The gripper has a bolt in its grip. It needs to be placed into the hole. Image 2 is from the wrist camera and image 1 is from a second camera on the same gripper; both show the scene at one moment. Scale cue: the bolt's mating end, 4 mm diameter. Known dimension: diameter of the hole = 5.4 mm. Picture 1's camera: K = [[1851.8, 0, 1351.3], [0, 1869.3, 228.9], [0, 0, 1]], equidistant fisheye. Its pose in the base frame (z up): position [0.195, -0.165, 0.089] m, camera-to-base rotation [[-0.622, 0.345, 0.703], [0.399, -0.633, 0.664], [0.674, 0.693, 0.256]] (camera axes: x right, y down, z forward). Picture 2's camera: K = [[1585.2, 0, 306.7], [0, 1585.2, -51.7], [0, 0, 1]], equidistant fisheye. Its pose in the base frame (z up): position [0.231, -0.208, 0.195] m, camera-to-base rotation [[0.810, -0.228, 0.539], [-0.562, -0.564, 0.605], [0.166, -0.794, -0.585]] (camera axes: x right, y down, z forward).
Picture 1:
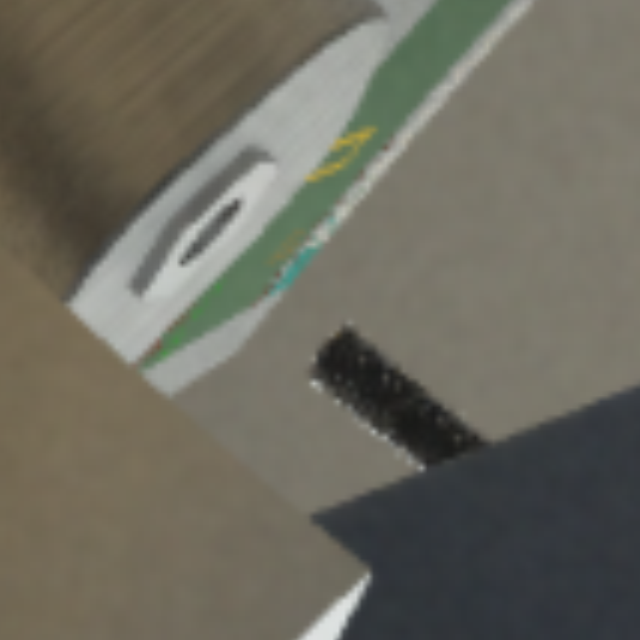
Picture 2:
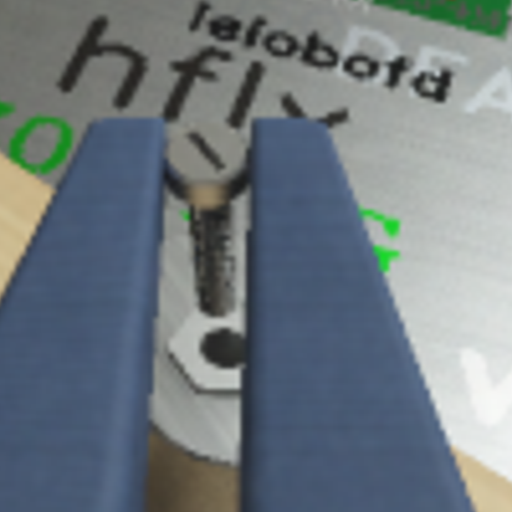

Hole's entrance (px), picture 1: x=212, y=231
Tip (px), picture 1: x=328, y=350
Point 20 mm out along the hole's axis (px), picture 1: x=453, y=476
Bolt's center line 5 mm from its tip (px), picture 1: x=395, y=406
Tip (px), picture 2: x=216, y=303
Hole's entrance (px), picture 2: x=225, y=348
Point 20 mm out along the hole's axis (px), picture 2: x=253, y=216
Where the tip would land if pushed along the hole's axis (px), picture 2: x=204, y=366
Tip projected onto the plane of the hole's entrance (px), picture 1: x=205, y=222
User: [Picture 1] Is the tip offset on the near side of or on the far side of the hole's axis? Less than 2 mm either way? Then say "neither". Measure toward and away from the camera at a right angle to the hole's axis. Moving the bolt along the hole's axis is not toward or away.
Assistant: Near side
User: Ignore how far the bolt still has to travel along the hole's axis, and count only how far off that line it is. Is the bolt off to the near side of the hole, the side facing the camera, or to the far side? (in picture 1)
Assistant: near
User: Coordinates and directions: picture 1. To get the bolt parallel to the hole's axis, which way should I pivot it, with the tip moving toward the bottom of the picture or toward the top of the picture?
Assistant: Up
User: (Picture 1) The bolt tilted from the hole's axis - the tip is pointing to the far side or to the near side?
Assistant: Far side
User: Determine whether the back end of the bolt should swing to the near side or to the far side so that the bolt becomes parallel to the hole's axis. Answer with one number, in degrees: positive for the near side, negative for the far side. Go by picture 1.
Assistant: -9
